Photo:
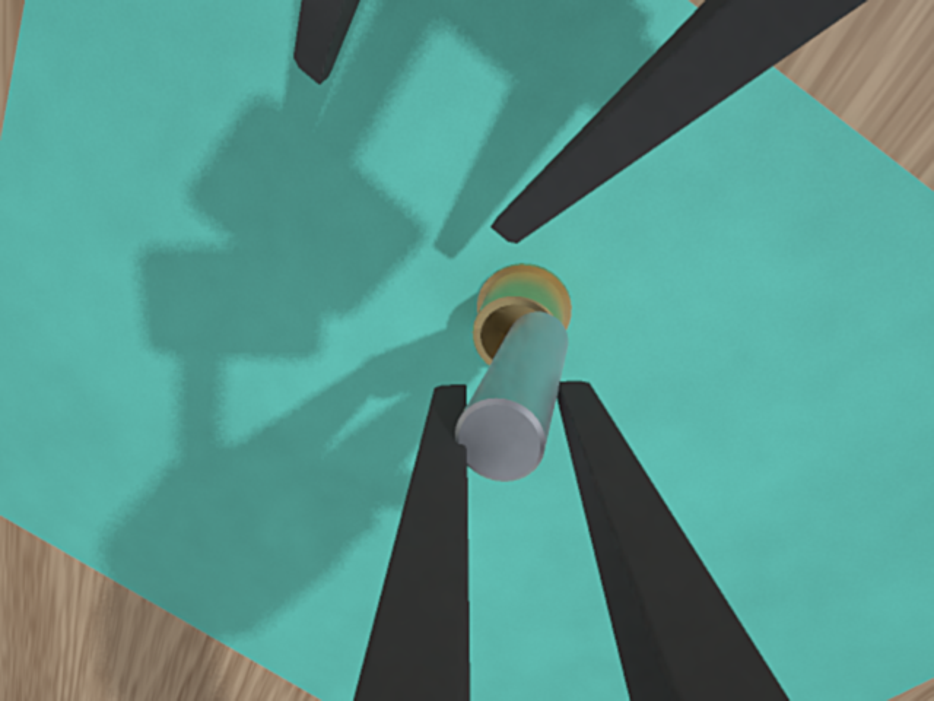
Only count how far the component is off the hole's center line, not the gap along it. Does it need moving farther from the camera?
Yes.

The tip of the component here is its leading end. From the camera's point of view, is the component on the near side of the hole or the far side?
The near side.

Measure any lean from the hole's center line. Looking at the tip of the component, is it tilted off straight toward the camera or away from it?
Away

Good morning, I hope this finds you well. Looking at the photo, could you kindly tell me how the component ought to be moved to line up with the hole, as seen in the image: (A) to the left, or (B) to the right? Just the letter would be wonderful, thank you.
A

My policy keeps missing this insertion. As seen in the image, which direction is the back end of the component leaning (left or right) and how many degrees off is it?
Left, 3.2 degrees

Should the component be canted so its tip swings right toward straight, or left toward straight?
Left

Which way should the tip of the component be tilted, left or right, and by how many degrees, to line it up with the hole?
Left, 3.2 degrees
